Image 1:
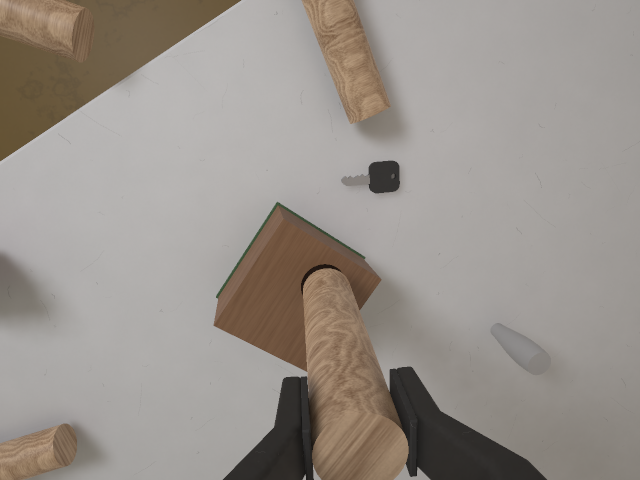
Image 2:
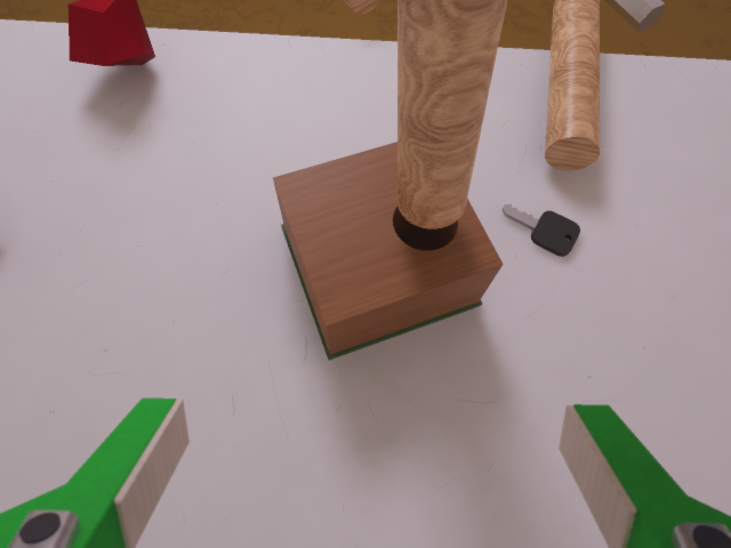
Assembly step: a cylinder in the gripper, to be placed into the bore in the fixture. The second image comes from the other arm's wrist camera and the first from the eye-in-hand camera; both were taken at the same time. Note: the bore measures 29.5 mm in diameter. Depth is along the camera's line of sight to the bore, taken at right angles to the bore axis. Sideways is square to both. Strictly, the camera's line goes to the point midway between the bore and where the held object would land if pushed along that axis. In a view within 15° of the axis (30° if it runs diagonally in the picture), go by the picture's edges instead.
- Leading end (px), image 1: (326, 291)
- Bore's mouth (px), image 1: (323, 285)
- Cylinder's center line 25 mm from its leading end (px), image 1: (330, 308)
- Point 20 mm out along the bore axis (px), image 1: (329, 298)
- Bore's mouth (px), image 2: (425, 221)
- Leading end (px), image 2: (431, 200)
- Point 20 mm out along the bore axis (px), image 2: (432, 196)
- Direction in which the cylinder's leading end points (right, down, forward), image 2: [0.06, 0.48, 0.88]
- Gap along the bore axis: 1.4 cm
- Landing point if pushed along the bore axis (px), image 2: (427, 217)
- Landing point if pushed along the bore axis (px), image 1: (322, 282)

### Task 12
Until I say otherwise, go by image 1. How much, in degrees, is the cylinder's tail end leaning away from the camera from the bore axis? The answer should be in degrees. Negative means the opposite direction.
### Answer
-3.0

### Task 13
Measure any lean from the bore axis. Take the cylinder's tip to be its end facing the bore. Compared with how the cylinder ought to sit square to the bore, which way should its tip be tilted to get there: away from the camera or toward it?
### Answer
Toward it

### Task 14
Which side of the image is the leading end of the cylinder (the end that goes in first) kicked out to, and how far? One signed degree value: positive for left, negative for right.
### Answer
-5.5°

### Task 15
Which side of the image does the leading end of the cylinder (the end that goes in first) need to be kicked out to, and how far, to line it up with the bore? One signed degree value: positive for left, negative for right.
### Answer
5.5°

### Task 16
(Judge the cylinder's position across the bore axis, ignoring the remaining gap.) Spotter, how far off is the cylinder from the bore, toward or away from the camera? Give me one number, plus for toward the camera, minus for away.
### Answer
+2 mm

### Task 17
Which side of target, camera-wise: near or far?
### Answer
Near.
